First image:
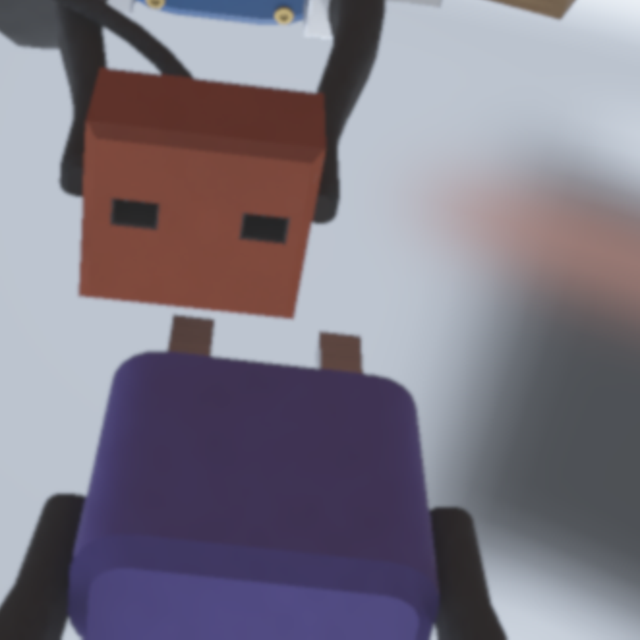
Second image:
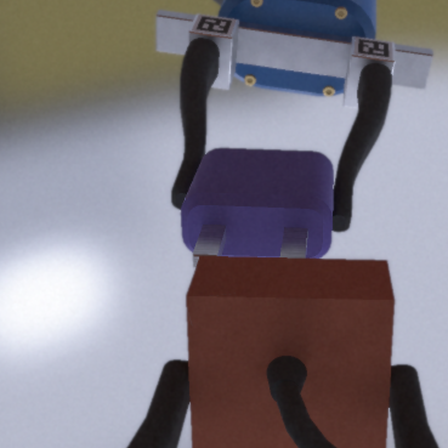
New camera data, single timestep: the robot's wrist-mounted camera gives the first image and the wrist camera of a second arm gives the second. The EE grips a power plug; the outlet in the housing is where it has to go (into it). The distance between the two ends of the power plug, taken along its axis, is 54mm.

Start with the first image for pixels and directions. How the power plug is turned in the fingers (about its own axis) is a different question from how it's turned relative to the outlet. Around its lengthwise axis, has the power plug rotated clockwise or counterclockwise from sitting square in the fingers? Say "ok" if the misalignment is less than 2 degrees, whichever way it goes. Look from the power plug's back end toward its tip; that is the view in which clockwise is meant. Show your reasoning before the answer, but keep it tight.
Across its tip, its midline runs from (172, 322) to (358, 344)
Square in the fingers, that would run from (172, 331) to (359, 335)
So it's rolled about 6° clockwise
=> Clockwise

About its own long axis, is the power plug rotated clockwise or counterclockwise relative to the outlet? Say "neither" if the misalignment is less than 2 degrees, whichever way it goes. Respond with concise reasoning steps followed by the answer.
Across its tip, its midline runs from (172, 322) to (358, 344)
Matched to the outlet, that would run from (172, 322) to (358, 344)
So it's rolled about 0°
=> neither

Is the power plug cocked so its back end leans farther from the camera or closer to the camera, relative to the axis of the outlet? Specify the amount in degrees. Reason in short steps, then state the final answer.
If it were straight, the power plug would be seen about 43° from end-on
It's seen about 38° from end-on
Its back end leans 43 - 38 = 5° closer to the camera, so its tip points farther from the camera
=> 5 degrees closer

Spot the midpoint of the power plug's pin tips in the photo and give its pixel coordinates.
(265, 333)

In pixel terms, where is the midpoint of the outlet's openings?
(199, 221)

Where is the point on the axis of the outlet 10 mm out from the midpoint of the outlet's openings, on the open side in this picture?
(195, 258)

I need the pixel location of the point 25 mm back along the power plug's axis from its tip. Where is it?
(260, 449)

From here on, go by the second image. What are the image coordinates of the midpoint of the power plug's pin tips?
(248, 264)

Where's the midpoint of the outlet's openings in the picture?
(290, 321)

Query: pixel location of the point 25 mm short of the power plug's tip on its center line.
(258, 217)

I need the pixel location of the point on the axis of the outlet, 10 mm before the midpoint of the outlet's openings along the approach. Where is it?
(292, 299)

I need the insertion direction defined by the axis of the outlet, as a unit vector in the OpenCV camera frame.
[-0.01, 0.32, -0.95]

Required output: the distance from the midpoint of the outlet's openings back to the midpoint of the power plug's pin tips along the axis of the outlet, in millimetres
26.6

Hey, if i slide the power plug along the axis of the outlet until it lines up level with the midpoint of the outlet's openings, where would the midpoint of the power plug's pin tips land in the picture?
(237, 318)

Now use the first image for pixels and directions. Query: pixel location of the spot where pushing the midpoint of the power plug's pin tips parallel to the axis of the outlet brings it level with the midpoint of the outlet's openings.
(268, 226)
